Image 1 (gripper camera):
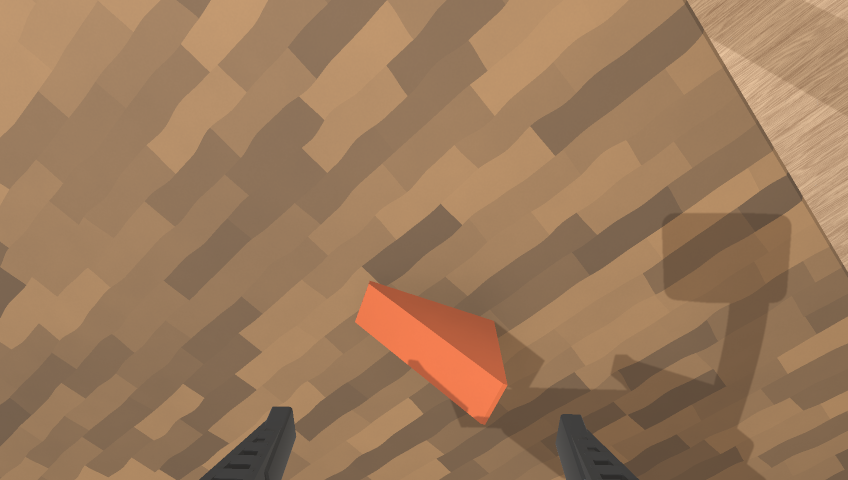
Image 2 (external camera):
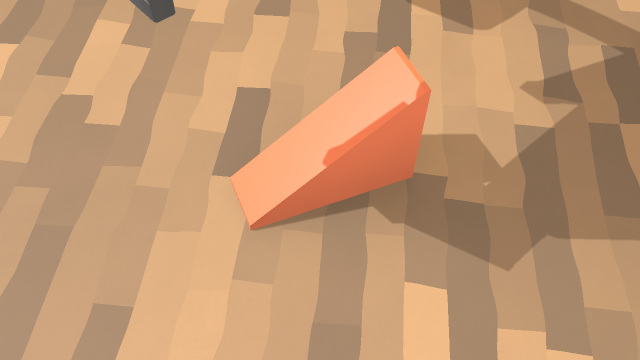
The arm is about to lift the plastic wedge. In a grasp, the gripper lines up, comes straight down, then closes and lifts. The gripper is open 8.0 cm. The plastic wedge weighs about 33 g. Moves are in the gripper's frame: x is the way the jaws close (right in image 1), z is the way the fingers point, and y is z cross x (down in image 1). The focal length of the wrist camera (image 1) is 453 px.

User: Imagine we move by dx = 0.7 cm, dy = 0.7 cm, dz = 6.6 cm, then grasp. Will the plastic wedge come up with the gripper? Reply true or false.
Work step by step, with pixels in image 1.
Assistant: Open fingertips: [354, 319] and [534, 323]
Their height above the table: 2.1 cm
Way in: clear.
The fingers overlap it by 0.9 cm from their tips.
They meet a corner or a slope.
That's too steep for friction to hold.
Answer: false

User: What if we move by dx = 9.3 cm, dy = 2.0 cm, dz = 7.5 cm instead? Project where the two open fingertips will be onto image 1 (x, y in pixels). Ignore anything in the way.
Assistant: [539, 336] and [710, 340]

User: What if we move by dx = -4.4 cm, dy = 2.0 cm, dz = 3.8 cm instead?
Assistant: [217, 384] and [416, 389]

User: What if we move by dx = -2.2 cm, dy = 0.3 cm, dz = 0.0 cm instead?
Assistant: [224, 427] and [484, 434]
